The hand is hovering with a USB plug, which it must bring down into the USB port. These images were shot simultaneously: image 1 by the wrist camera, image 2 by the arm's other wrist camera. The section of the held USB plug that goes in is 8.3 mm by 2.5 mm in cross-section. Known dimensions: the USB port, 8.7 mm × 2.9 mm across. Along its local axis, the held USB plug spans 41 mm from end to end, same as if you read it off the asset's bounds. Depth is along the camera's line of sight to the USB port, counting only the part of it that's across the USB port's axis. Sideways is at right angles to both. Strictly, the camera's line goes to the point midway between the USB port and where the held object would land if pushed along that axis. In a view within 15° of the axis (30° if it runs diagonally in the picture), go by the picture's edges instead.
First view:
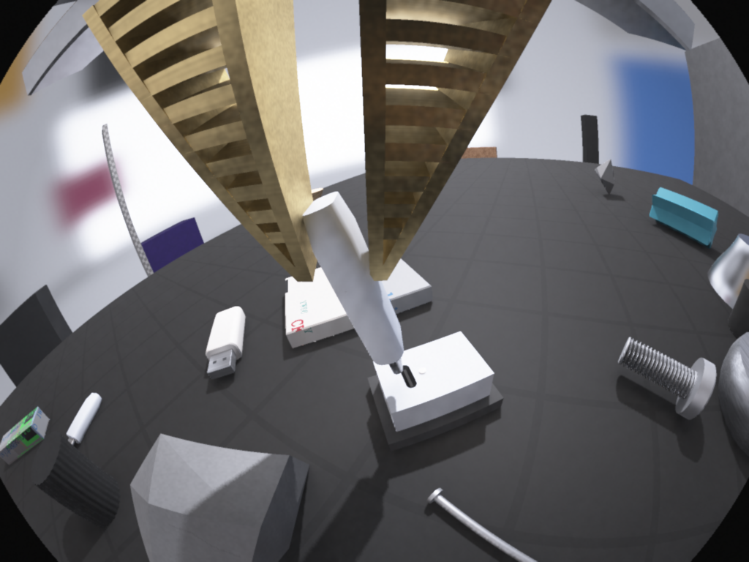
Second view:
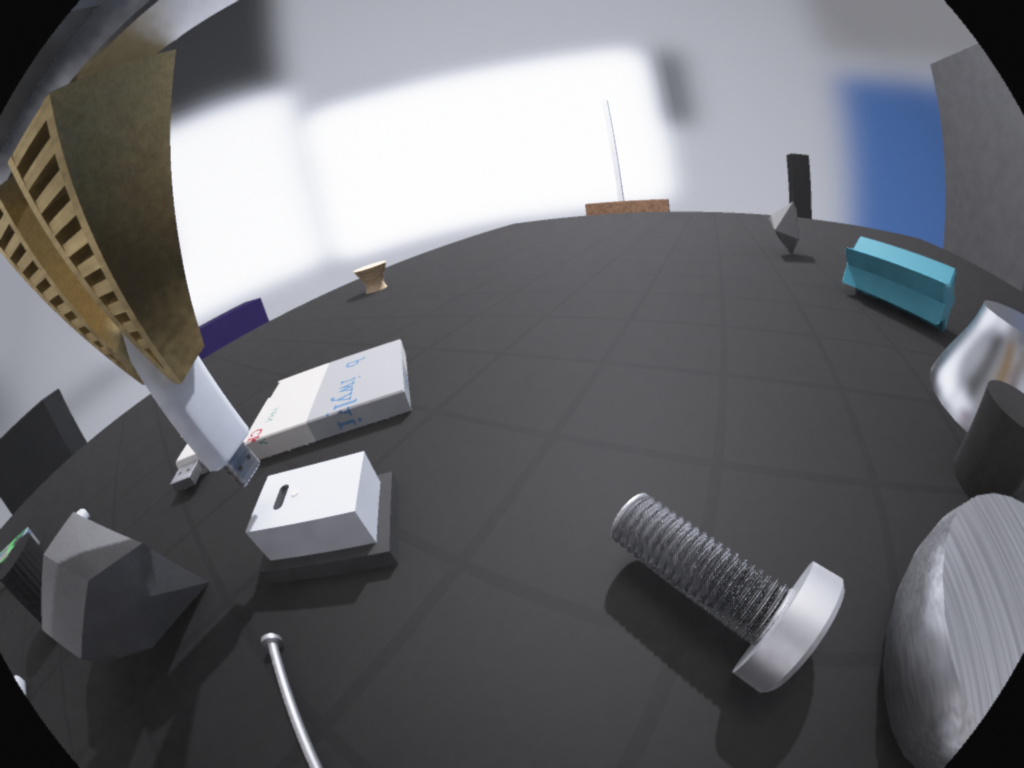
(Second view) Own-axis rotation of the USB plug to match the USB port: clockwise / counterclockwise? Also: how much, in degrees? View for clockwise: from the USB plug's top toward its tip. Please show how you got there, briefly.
Across its tip, its midline runs from (242, 488) to (259, 462)
Matched to the USB port, that would run from (245, 487) to (256, 463)
So it's rolled about 13° clockwise
Answer: counterclockwise, 13°
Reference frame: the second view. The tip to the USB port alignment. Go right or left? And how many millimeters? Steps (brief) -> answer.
Tip at (251, 474), USB port at (281, 496)
Gap along the axis ≈ 8.8 mm
Pushed straight in, it lands at (271, 503)
Its miss has a component of 11.8 px left
Scale that way ≈ 4.03 px/mm
Offset = 11.8 / 4.03 = 2.9 mm
Answer: right, 2.9 mm
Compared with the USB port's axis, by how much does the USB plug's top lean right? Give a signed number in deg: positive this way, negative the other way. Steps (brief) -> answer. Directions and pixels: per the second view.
Tip at (251, 474)
20 mm back along its center line: (193, 402)
If it were straight, that would be at (204, 396)
The difference has a component of 13.0 px left
At about 4.61 px/mm, that's 13.0 / 4.61 = 2.8 mm
Its top leans asin(2.8 / 20) = 8° that way, so its tip points right
Answer: -8
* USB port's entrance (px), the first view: (407, 376)
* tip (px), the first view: (397, 361)
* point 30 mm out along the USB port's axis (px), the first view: (392, 280)
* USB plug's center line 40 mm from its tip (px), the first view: (323, 206)
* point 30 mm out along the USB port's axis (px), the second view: (213, 383)
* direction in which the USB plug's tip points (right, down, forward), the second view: [0.35, 0.79, 0.50]
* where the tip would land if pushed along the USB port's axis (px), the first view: (401, 383)
